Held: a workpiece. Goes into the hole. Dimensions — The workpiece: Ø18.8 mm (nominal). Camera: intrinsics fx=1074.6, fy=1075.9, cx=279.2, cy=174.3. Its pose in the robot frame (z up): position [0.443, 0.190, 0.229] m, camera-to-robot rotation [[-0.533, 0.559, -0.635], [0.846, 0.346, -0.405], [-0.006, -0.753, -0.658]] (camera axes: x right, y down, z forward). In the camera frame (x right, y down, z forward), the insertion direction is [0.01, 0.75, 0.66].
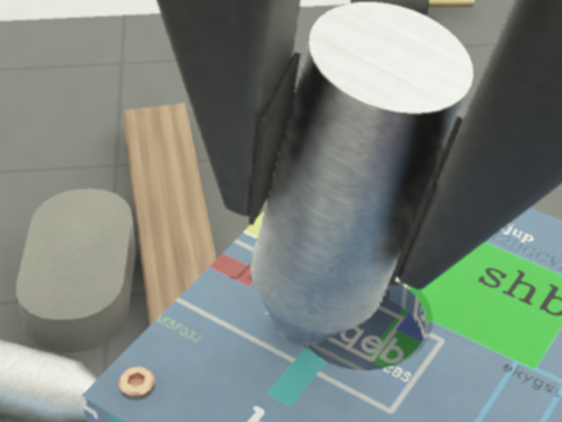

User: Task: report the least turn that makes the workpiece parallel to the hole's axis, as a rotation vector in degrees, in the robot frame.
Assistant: [12, 2, 0]
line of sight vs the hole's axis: 41.6 degrees
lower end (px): x=301, y=323
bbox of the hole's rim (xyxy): [296, 267, 426, 366]
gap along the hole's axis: 1.0 mm
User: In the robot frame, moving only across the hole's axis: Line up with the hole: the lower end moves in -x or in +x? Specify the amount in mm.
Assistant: 6.7 mm -x
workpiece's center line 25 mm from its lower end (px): x=340, y=208
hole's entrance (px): x=361, y=315
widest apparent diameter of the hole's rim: 131 px
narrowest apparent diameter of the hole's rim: 98 px
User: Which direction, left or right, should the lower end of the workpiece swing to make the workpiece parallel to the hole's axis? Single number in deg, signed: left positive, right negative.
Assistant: -11.2
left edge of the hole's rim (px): x=296, y=312
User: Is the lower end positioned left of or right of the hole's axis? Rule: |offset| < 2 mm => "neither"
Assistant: left
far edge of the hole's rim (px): x=361, y=267
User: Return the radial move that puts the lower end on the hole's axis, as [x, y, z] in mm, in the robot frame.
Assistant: [-6.7, 6.2, 0.0]
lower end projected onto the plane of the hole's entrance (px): x=301, y=327
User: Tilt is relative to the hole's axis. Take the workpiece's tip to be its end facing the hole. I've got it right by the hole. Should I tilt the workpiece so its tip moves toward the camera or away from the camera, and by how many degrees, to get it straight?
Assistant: Tip toward the camera, 3.8°
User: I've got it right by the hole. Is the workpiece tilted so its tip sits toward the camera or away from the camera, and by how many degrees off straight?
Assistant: Tip away from the camera, 3.8°
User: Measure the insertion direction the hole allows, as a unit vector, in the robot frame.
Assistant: [0.00, 0.00, -1.00]
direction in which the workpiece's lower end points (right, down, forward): [-0.18, 0.69, 0.70]
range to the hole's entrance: 16.0 cm
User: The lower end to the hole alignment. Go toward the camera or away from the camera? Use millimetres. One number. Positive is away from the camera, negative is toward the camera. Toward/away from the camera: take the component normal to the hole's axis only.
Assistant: 3.0
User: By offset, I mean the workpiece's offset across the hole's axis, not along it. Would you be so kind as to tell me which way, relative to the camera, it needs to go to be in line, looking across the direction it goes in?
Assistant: Away from the camera
